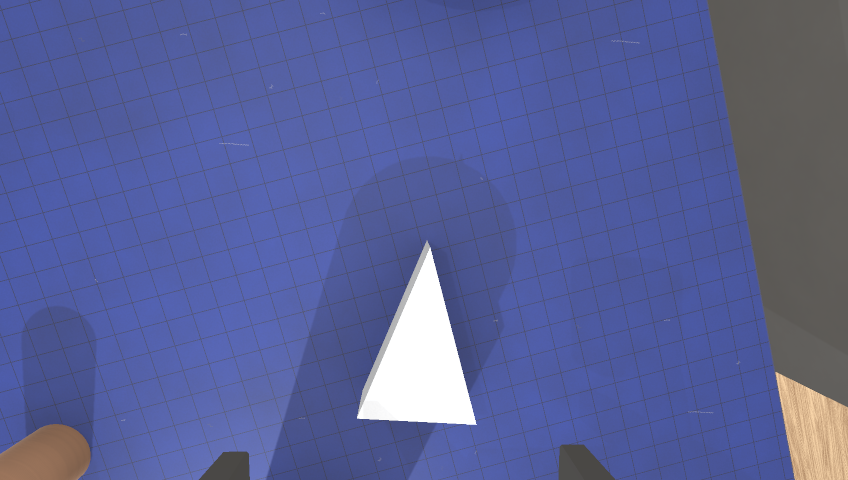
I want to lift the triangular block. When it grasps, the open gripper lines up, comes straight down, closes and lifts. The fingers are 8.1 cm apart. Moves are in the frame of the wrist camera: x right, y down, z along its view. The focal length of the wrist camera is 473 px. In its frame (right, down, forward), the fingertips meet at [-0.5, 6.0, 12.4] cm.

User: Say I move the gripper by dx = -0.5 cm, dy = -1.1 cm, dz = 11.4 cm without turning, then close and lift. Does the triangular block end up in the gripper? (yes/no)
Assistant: yes

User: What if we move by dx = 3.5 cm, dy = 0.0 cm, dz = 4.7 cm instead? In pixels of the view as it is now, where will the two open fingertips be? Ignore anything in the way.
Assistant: [396, 409] and [619, 405]

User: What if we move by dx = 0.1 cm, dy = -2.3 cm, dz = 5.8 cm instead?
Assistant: [307, 339] and [518, 336]

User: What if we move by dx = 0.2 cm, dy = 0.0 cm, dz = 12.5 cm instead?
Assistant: [341, 355] and [495, 353]

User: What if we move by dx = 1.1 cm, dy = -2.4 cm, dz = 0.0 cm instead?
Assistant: [291, 381] and [599, 377]

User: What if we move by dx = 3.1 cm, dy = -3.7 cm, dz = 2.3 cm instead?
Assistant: [376, 316] and [636, 313]

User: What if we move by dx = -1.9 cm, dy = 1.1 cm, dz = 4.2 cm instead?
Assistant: [239, 445] and [471, 440]
